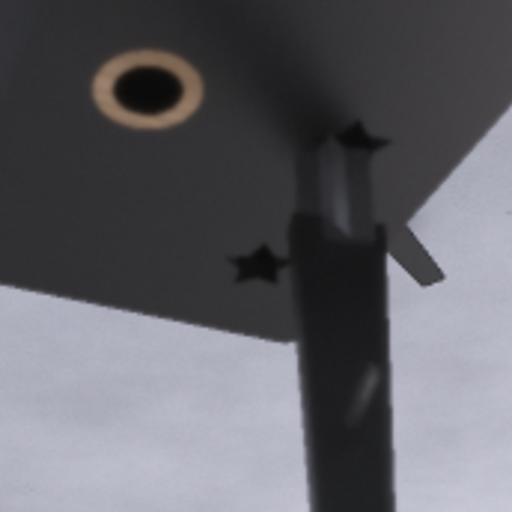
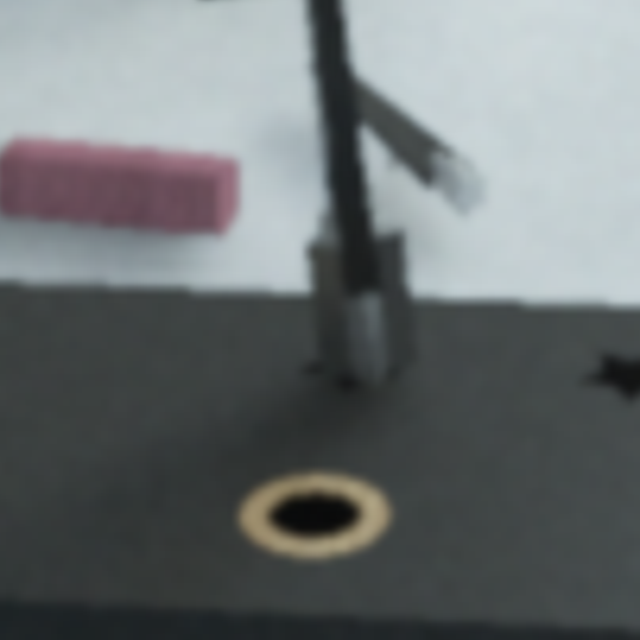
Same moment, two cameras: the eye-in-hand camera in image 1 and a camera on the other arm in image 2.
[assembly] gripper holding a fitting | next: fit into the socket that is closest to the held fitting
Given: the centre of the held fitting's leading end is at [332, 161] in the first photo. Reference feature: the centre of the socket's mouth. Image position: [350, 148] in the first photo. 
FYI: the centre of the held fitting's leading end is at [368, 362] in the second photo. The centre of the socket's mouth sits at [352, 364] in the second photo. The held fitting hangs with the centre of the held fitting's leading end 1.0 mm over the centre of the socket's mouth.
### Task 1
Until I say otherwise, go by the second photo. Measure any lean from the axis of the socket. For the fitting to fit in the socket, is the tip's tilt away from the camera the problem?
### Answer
Yes

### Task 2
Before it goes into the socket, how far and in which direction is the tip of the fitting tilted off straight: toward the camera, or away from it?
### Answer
4° away from the camera

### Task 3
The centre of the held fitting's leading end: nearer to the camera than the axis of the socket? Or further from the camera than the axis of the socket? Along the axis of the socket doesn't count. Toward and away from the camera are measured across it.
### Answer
Nearer

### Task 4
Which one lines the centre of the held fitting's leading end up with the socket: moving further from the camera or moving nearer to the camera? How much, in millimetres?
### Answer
Further, 1.6 mm

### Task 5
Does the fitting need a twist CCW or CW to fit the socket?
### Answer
It needs a 14° twist CW.

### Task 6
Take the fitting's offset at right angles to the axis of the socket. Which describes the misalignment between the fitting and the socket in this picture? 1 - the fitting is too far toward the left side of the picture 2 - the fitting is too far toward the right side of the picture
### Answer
2

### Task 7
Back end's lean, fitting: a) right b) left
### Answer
b

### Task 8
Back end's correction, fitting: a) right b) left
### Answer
a

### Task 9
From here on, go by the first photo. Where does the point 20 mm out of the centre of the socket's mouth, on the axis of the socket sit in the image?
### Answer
[369, 318]

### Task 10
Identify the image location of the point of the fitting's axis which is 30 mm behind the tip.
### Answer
[346, 407]

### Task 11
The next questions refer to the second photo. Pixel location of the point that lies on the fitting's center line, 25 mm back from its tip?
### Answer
[332, 68]

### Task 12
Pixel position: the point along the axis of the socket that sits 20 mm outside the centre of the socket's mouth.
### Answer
[347, 123]

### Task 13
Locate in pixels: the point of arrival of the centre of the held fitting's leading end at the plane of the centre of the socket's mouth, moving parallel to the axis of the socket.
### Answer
[368, 374]

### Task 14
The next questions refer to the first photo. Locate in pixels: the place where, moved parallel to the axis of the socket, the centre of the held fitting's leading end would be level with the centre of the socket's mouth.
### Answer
[331, 153]

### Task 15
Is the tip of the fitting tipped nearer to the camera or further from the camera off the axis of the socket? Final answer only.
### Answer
Further

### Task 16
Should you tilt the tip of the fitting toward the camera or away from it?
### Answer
toward

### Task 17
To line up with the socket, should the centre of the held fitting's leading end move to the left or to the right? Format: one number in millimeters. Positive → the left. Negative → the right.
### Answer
-2.0

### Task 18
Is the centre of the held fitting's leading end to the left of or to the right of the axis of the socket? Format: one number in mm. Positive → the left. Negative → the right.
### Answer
2.0
